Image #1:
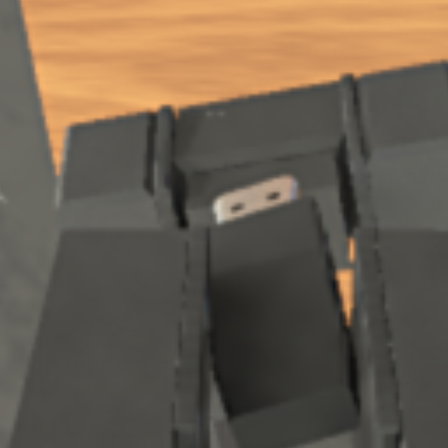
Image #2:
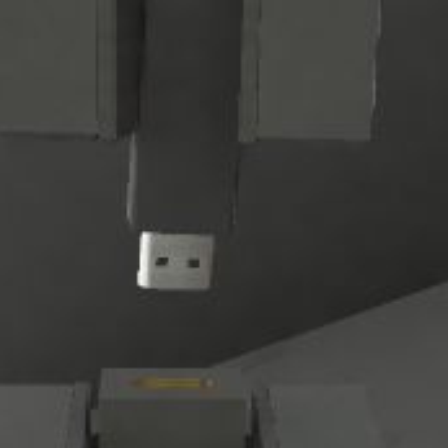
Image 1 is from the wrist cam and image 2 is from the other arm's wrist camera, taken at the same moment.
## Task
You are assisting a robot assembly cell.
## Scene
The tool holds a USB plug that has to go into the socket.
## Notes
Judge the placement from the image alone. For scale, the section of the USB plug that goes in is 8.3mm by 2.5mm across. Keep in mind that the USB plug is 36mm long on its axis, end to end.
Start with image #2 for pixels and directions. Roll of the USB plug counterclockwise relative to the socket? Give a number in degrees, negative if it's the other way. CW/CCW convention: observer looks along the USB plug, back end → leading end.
7

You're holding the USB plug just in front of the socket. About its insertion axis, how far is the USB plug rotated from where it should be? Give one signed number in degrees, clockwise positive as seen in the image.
-7°

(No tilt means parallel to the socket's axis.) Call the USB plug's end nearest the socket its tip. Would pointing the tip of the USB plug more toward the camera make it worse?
No

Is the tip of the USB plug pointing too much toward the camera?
No

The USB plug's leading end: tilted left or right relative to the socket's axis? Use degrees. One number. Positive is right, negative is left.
-4

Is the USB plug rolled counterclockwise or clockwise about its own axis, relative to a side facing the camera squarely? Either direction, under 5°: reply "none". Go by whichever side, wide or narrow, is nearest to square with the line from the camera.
counterclockwise

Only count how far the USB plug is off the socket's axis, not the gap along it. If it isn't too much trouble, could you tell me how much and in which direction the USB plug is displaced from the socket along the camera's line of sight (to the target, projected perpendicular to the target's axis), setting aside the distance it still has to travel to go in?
10 mm away from the camera

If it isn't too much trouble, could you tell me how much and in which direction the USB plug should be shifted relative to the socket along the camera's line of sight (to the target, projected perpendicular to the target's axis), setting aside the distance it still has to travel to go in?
10 mm toward the camera

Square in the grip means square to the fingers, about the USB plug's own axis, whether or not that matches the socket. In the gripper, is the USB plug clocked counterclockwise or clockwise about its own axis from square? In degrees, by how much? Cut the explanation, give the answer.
counterclockwise, 17°
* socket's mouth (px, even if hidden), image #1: (269, 240)
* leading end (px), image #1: (256, 195)
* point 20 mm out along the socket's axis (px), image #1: (271, 343)
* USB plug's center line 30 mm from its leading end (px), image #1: (287, 380)
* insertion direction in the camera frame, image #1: [0.00, -0.56, 0.83]
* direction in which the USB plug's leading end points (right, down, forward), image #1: [-0.09, -0.60, 0.79]
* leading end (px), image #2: (173, 286)
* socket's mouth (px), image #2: (171, 383)
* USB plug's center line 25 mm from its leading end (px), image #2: (193, 61)
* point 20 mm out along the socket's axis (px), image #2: (173, 202)
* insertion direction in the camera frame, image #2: [0.00, 0.90, 0.43]
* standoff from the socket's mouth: 8 mm
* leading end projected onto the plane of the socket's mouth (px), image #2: (173, 354)
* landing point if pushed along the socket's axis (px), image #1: (256, 157)
